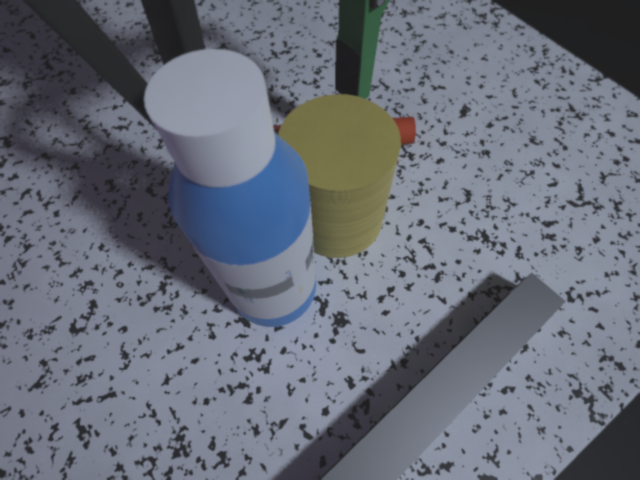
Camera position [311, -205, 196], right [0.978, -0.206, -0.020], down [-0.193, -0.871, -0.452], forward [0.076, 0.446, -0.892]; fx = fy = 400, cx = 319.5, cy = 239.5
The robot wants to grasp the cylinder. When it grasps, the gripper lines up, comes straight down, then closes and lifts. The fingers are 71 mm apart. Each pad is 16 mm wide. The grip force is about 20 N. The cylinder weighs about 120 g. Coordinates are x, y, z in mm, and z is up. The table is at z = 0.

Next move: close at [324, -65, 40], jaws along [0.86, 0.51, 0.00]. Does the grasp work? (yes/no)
no
